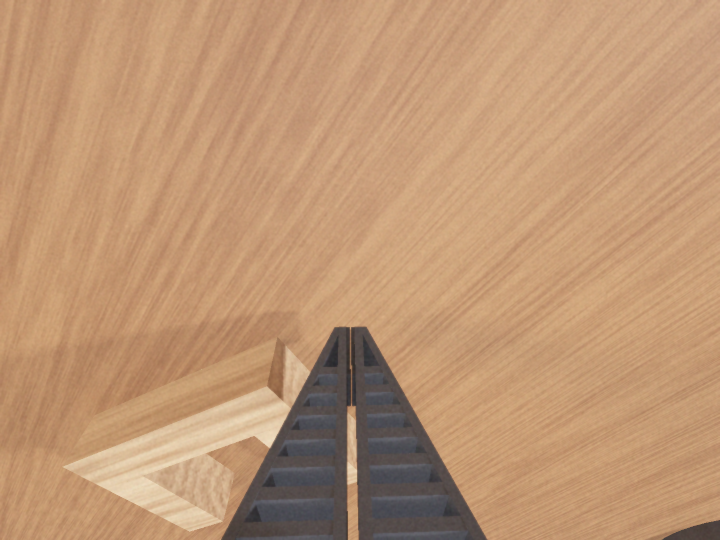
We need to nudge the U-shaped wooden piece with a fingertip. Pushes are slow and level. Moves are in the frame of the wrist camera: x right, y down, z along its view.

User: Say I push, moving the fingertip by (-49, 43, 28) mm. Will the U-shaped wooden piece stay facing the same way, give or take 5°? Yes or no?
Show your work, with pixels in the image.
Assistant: The push goes from (350, 342) to (240, 427).
In the image, it goes mostly left.
The center of mass is at (216, 438). Projected to the push's height, it's at (214, 447).
The push's line passes through the center of mass.
Pushing left, through the center of mass, slides it with almost no turn.
Answer: Yes

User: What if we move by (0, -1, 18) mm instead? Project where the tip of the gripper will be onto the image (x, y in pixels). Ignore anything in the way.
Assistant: (351, 331)

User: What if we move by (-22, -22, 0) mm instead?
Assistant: (290, 283)
